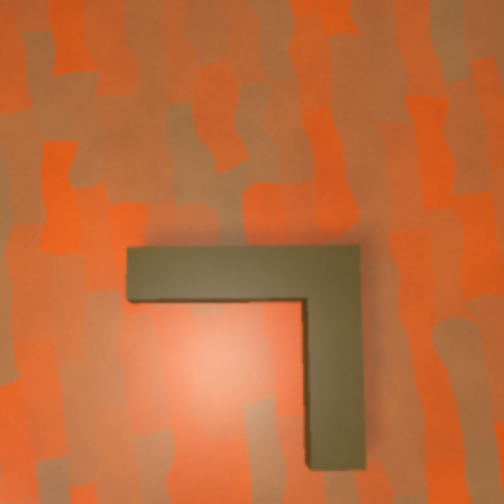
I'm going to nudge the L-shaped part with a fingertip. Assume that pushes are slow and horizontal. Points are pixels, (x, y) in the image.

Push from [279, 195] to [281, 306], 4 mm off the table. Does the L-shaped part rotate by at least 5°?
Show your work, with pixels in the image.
In the image, it goes mostly down.
The center of mass is at [279, 319].
The push's line passes through the center of mass.
Pushing down, through the center of mass, slides it with almost no turn.
Answer: No.
